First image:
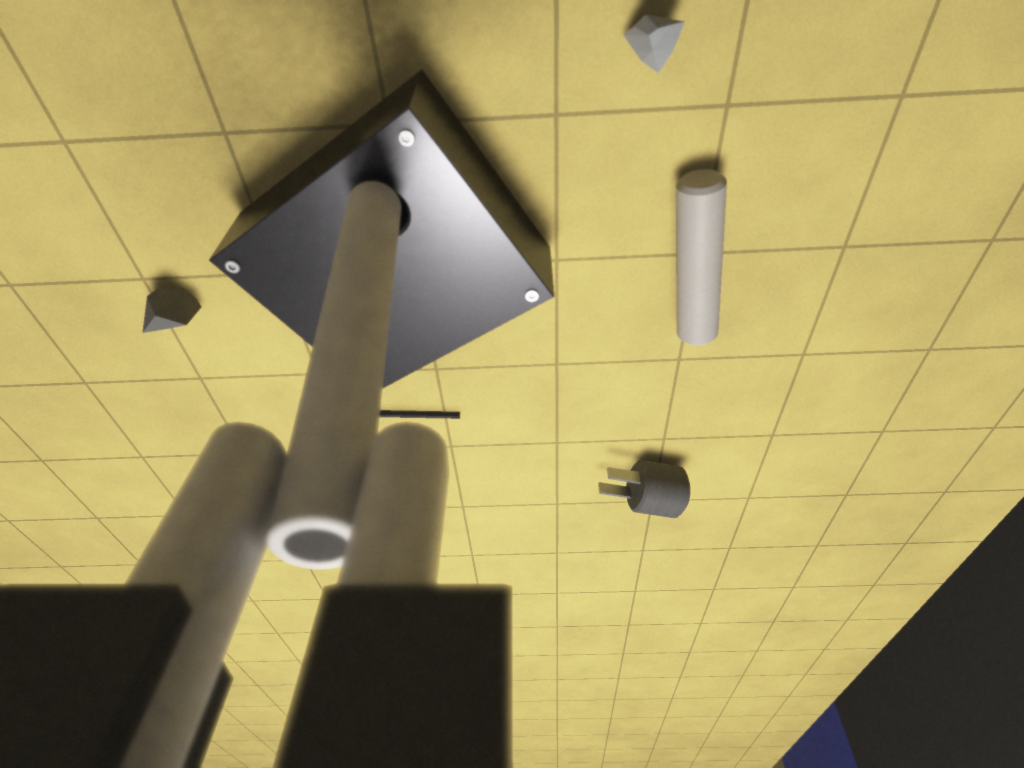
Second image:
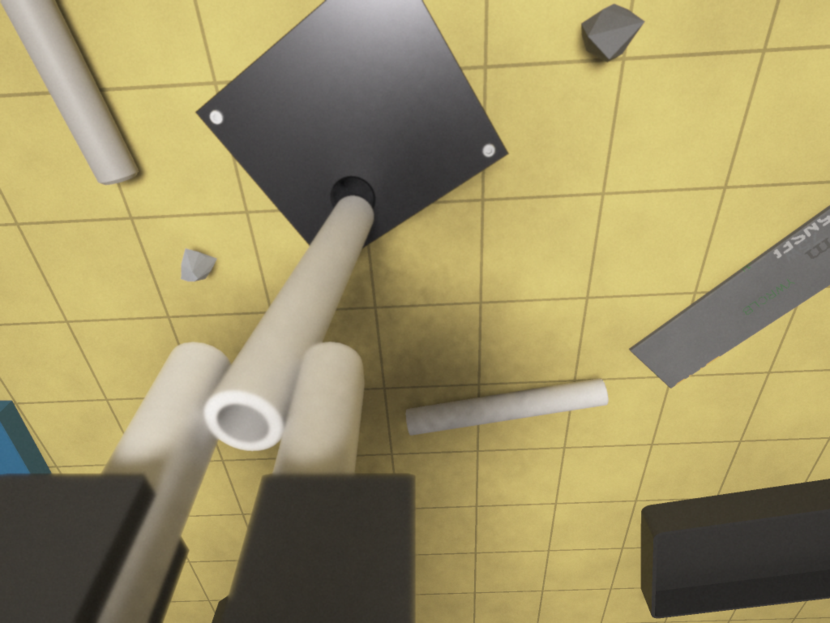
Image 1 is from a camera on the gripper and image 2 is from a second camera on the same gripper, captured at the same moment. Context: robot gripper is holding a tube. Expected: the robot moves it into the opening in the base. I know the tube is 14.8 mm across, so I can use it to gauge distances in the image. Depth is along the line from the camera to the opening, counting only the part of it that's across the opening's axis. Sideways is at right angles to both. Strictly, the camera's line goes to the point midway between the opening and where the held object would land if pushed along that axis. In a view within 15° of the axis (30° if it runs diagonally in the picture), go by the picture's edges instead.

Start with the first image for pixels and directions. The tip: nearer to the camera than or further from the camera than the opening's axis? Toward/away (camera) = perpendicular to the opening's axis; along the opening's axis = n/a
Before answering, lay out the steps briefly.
The first image: tip at (374,206), opening at (382,213)
The second image: tip at (354,215), opening at (353,198)
Let g be the gap along the axis, d the offset away from the first image's camera, and s the offset to the right in the first image
s ≈ -2.6 mm
In the first image it looks -1.2 mm out along the axis: 0.51 g + 0.86 d + 0.01 s = -1.2
In the second image it looks 5.6 mm out along the axis: 0.34 g - 0.94 d - 0.05 s = 5.6
Solving: g = 4.7 mm, d = -4.1 mm
=> Nearer

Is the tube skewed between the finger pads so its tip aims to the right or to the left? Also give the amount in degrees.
Left, 5 degrees
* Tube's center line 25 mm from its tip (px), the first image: (366,253)
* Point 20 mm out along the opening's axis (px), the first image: (370,249)
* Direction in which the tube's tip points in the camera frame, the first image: [-0.08, -0.70, 0.71]
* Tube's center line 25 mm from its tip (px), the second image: (339,241)
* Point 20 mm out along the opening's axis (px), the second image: (346,217)
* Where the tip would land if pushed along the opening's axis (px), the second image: (355,210)
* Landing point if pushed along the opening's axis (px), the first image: (377,198)
